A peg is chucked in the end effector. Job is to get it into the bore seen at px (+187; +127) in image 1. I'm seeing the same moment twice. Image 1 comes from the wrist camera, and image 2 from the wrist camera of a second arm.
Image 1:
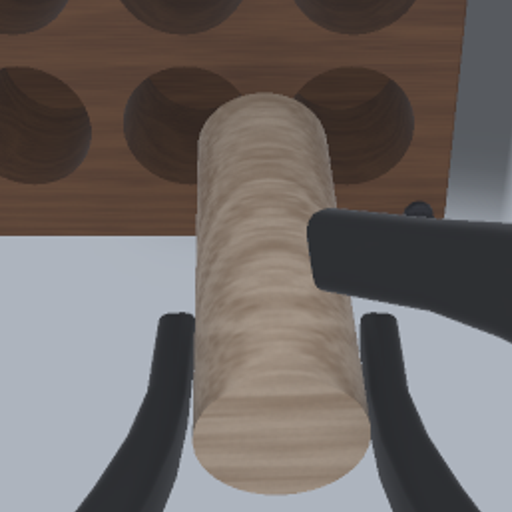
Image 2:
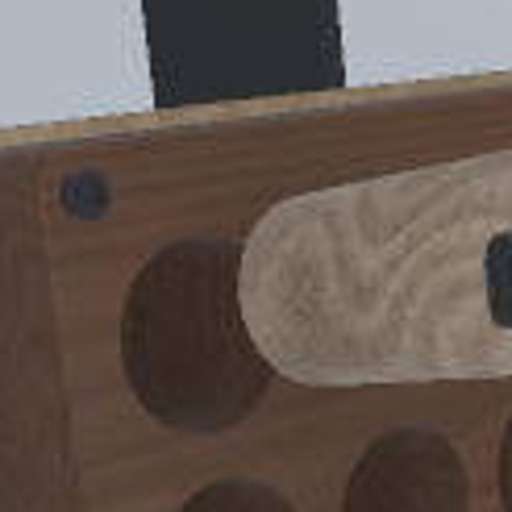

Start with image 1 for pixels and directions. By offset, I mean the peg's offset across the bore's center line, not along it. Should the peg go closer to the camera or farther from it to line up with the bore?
Closer

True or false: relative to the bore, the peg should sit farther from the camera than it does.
False

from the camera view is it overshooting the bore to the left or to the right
to the right

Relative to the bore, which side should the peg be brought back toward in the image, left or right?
Left

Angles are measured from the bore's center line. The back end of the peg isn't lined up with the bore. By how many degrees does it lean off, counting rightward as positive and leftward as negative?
+4°

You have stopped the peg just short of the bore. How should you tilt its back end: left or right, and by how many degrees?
Left, 4°

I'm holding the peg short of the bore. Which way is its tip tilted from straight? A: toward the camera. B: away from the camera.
A
